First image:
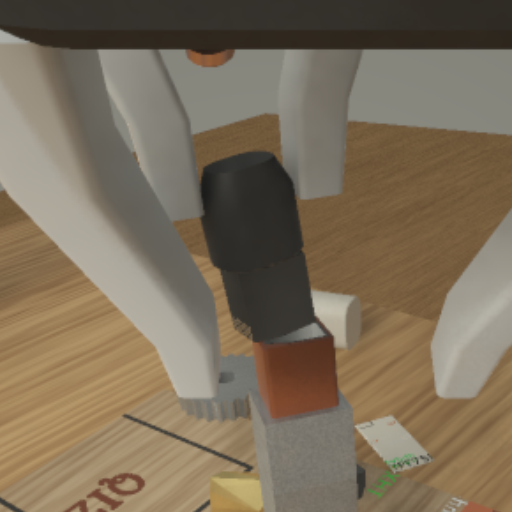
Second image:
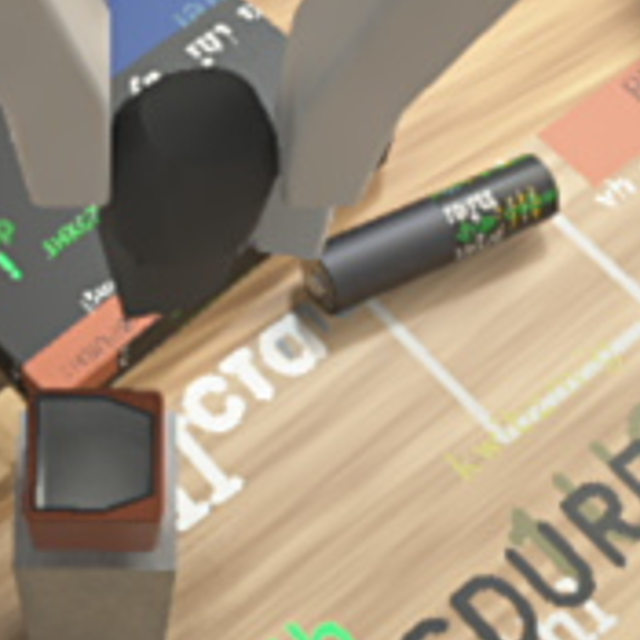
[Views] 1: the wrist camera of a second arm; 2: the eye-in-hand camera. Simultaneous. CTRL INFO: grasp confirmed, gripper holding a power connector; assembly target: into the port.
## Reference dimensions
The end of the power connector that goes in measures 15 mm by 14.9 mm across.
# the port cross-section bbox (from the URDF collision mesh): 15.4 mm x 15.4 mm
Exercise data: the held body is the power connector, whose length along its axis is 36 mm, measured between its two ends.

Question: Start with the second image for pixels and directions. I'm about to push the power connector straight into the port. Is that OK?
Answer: Not yet. Tilt the power connector's back end 5° left and 4° to the near side, pivoting on its leading end. Turn it 16° clockwise, as seen from its back end. Shift the power connector 8.5 mm left and 24.0 mm to the near side. Then push it straight in.
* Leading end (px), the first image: (272, 324)
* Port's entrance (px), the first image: (290, 331)
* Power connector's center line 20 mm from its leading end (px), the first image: (254, 240)
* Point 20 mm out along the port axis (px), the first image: (283, 257)
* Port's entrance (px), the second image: (94, 453)
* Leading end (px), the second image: (161, 264)
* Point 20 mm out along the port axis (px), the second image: (91, 411)
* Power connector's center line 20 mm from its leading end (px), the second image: (183, 189)
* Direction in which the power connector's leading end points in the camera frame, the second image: [-0.10, 0.42, 0.90]
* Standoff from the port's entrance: 11.4 mm
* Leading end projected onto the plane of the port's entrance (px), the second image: (159, 295)
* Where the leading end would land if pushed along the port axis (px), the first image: (277, 369)
